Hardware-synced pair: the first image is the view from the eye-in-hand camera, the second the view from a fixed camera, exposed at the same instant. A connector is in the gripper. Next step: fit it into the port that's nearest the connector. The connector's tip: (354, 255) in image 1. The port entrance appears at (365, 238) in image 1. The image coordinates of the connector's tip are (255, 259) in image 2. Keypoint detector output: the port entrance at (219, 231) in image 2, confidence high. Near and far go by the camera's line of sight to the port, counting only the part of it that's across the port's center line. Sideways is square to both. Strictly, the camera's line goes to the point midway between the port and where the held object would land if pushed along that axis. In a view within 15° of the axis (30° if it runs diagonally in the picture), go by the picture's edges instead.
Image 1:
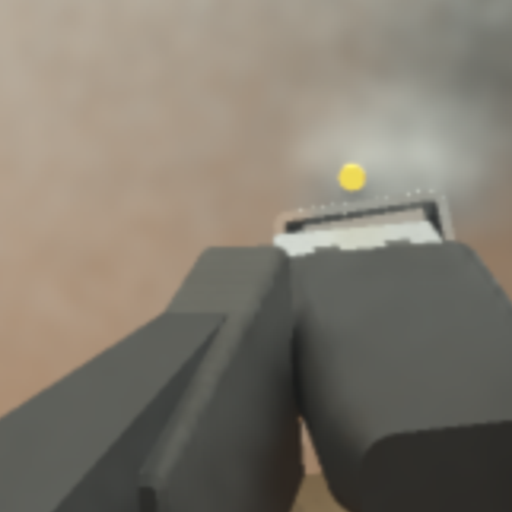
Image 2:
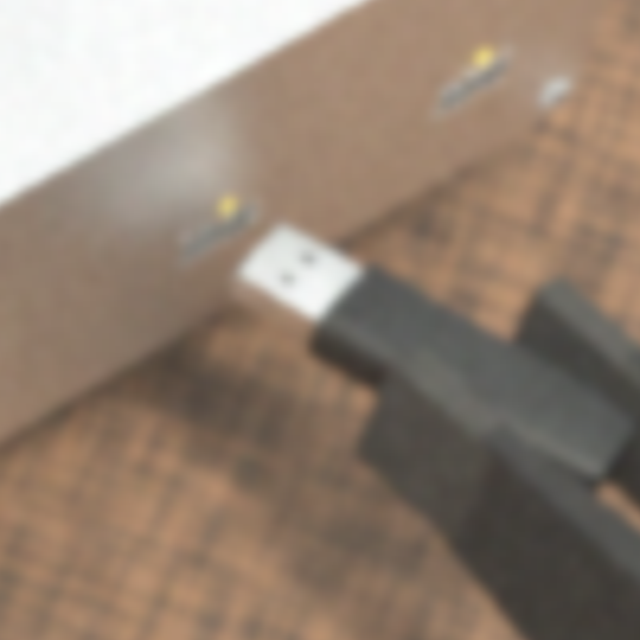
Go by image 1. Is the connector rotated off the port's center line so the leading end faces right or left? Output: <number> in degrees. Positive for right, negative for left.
-13

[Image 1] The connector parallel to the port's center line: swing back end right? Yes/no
no

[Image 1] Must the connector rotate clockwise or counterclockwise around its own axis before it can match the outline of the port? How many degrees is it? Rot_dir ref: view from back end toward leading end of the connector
counterclockwise, 8°

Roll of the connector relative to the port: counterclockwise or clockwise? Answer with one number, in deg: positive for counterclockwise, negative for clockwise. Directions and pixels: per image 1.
-8

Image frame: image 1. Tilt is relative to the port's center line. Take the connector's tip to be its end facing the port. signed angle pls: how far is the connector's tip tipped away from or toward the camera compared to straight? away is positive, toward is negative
+9°

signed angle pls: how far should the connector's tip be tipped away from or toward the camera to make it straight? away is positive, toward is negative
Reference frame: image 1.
-9°

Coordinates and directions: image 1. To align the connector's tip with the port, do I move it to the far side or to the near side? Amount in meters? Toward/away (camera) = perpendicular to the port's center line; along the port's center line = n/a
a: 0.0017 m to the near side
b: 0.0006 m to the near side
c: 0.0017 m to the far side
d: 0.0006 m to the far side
d

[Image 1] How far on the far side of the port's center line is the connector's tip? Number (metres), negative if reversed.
-0.0006
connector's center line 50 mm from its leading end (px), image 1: (472, 476)
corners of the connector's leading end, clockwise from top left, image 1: (272, 234), (430, 220), (433, 275), (277, 290)
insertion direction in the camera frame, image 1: [-0.02, -0.33, 0.94]
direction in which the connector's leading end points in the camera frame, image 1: [-0.28, -0.28, 0.92]
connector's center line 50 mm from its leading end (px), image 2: (611, 464)
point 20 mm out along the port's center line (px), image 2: (330, 333)
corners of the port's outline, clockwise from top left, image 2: (187, 239), (258, 198), (251, 223), (180, 264)
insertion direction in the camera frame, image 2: [-0.58, -0.61, 0.54]
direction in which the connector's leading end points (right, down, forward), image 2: [-0.78, -0.48, 0.41]
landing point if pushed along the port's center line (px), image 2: (220, 227)
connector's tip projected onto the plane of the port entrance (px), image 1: (364, 230)
